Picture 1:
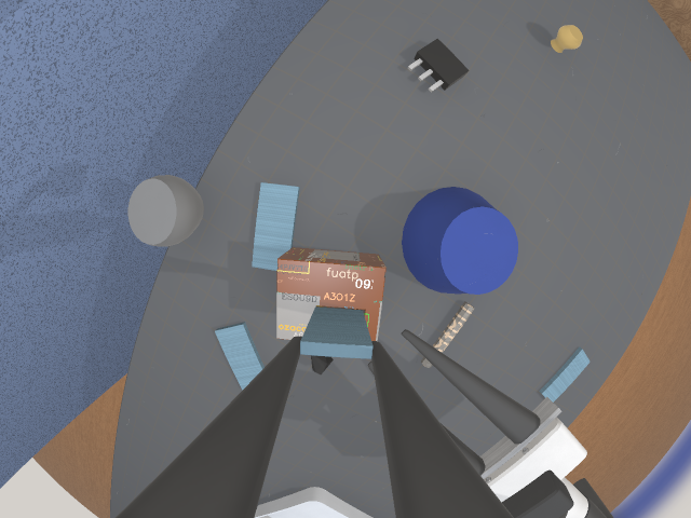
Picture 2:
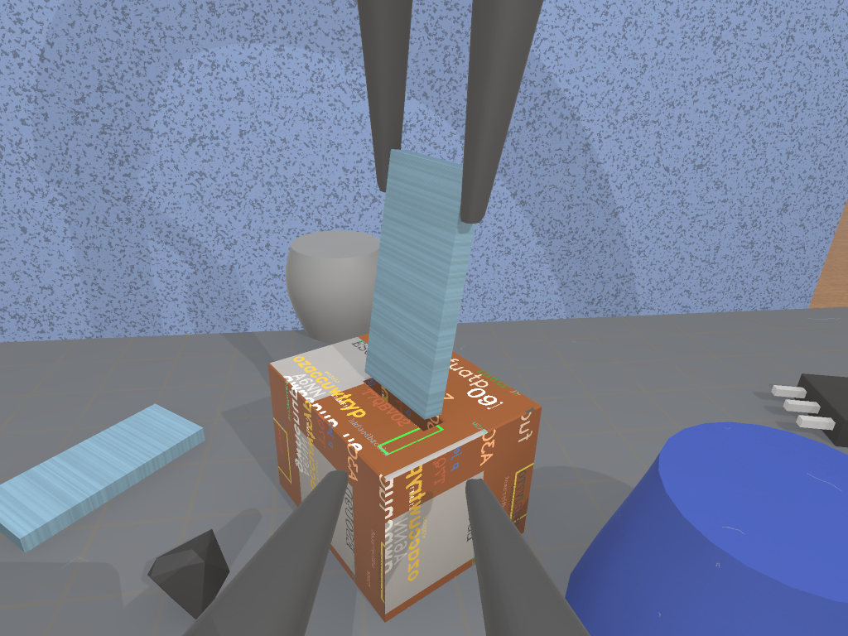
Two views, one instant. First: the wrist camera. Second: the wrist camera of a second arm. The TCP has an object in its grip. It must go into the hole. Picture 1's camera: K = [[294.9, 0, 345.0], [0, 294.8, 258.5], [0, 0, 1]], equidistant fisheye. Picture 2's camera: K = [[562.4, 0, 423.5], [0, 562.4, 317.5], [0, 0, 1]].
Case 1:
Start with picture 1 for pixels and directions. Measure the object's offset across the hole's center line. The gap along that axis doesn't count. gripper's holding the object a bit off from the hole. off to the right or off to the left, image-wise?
to the left
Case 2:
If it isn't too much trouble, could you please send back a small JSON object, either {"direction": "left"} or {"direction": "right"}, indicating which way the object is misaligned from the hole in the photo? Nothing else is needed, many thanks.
{"direction": "left"}
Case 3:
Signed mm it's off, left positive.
1.0 mm
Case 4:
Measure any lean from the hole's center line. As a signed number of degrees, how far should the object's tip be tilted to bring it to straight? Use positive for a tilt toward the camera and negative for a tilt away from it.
+8°
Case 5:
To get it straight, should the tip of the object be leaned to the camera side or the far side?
Lean it 8° to the camera side.
